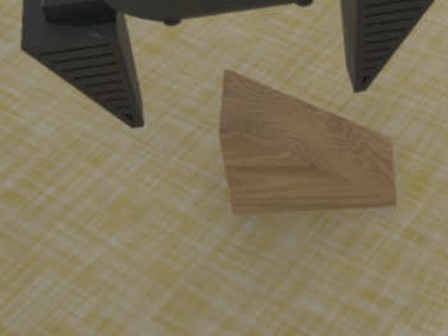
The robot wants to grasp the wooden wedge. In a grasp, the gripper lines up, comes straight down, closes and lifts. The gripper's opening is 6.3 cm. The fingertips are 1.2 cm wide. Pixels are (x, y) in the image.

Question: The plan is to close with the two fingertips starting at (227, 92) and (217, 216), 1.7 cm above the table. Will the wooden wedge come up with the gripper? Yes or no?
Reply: Yes
